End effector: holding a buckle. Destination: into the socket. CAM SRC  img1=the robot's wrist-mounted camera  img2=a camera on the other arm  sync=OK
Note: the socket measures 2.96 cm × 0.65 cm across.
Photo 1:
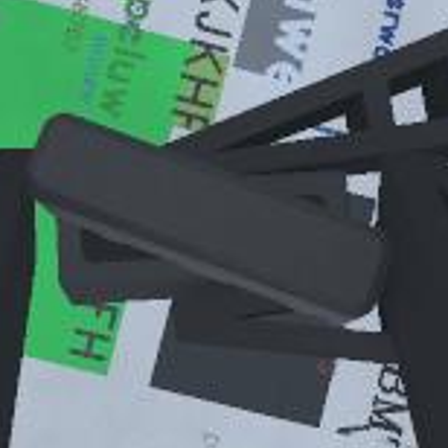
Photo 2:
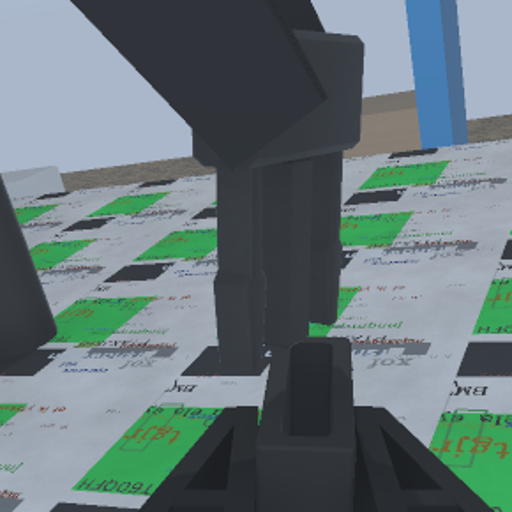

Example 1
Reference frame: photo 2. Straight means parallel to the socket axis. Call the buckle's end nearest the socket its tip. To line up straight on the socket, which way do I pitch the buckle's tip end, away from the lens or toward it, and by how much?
Away from the lens, 5°
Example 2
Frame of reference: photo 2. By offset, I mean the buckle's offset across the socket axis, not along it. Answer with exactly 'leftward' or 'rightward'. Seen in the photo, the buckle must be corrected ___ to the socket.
rightward
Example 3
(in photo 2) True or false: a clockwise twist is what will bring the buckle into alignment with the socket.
False
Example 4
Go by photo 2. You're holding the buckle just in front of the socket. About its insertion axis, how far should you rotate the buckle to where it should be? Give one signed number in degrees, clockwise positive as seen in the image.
-25°
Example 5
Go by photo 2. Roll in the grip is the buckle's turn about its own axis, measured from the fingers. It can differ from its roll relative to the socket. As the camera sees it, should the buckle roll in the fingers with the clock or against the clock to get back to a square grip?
against the clock
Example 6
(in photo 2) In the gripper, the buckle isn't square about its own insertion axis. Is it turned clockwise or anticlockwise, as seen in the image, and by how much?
clockwise, 21°
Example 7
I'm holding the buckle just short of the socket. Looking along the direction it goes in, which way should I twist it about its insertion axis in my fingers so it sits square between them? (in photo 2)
Counterclockwise
